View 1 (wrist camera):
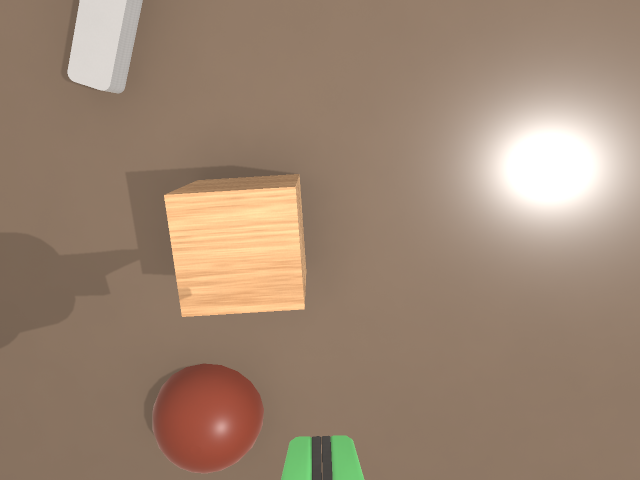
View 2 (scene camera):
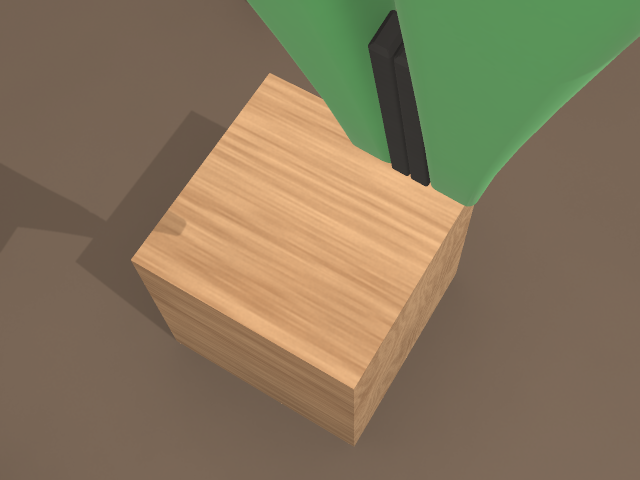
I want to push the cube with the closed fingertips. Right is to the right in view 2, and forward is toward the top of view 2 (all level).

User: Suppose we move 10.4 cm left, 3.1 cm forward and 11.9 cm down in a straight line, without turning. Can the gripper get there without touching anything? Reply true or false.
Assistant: true
